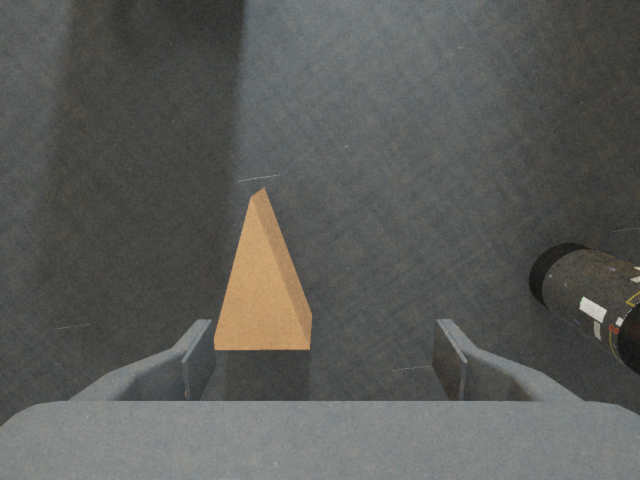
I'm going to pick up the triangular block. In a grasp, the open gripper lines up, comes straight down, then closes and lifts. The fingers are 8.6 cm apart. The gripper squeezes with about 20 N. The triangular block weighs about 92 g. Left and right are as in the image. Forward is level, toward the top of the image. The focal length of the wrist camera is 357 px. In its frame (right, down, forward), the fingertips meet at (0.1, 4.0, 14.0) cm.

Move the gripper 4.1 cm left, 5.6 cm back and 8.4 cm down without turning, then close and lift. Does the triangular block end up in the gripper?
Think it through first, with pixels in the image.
Open fingertips: (196, 349) and (326, 349)
Their height above the table: 1.1 cm
Way in: clear.
Between the pads: nothing. They close 0.9 cm to the side of it.
Answer: No
